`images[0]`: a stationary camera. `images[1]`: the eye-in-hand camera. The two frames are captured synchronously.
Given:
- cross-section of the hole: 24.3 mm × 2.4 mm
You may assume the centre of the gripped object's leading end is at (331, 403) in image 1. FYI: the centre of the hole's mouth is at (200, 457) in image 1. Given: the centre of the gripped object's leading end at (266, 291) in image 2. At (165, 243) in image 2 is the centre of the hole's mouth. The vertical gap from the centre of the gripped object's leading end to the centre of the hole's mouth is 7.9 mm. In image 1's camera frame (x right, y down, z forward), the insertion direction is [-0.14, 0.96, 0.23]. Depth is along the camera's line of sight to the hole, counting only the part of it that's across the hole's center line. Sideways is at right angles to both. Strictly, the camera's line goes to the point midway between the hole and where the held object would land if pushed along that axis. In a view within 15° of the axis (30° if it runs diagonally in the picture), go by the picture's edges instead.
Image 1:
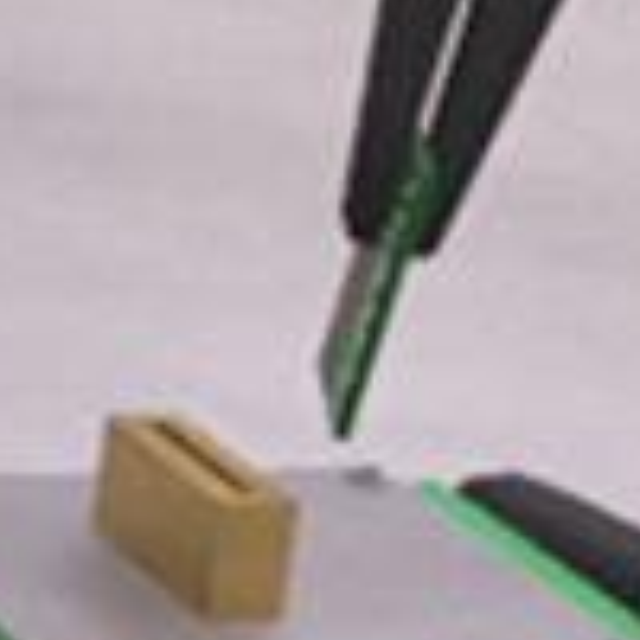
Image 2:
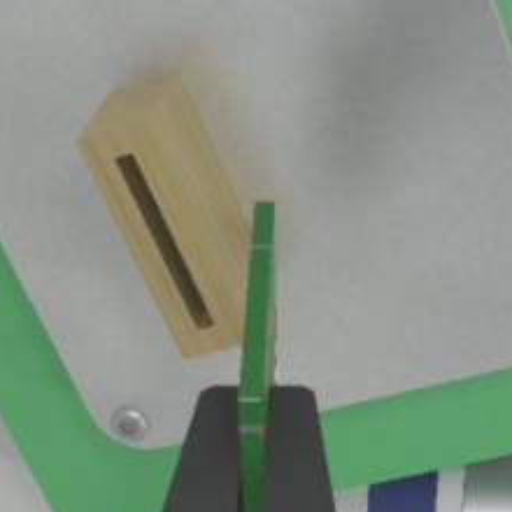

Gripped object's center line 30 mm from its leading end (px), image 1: (413, 158)
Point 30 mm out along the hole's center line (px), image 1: (236, 200)
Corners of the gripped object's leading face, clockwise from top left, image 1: (315, 363), (333, 368), (348, 444), (330, 439)
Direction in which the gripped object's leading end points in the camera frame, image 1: [-0.30, 0.92, 0.27]
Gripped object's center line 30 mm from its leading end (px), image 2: (254, 485)
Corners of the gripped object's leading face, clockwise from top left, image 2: (254, 200), (274, 200), (277, 375), (259, 375)
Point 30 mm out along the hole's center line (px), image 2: (86, 398)
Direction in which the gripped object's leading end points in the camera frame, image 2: [0.00, -0.46, 0.89]
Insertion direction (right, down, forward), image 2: [0.16, -0.39, 0.90]
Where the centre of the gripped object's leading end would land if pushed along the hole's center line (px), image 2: (280, 254)
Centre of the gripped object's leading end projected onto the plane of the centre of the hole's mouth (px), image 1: (321, 470)

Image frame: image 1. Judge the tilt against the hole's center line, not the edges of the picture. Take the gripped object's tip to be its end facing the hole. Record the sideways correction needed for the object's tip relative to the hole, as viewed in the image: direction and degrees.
Right, 10°

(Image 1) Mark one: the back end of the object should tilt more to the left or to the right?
left

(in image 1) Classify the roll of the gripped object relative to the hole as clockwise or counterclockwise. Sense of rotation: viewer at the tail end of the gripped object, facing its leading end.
Clockwise

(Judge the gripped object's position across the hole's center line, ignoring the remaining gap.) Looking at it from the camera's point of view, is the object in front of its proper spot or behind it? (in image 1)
behind

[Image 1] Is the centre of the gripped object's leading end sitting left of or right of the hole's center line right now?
Right
